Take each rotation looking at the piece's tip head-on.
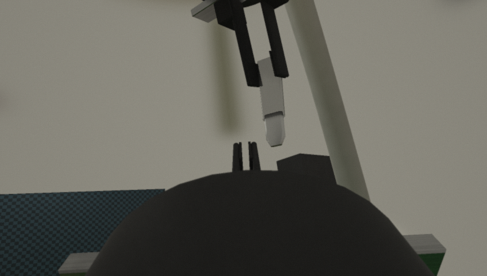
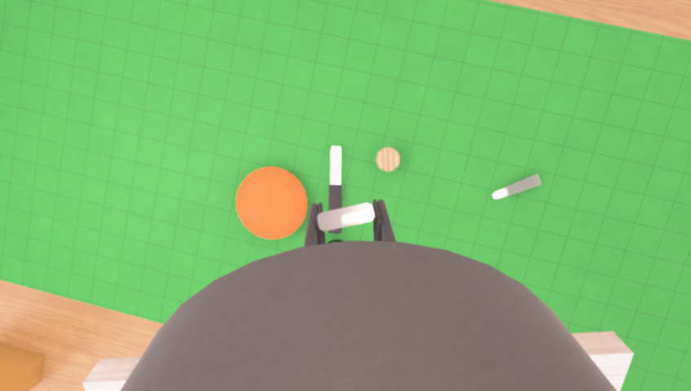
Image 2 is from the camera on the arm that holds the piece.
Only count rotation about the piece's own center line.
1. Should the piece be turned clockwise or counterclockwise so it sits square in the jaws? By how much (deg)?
counterclockwise, 8.8°
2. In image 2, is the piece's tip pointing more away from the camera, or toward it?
away
